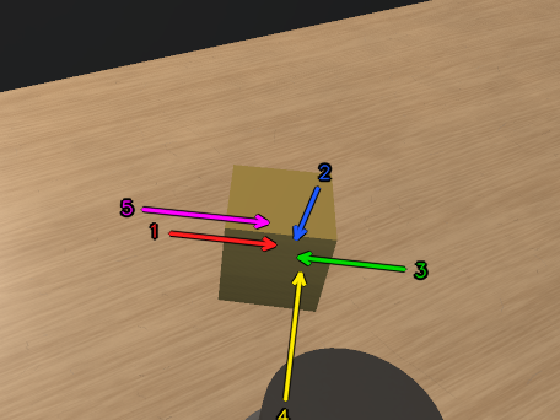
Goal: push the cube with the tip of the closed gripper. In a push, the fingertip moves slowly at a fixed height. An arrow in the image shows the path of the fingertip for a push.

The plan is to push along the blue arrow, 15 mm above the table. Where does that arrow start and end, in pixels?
From (317, 188) to (296, 238)

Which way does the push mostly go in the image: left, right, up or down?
down

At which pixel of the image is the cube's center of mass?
(274, 237)

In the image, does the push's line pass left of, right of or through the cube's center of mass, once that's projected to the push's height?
Right of it

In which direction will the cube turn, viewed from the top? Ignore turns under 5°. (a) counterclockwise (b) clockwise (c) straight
b
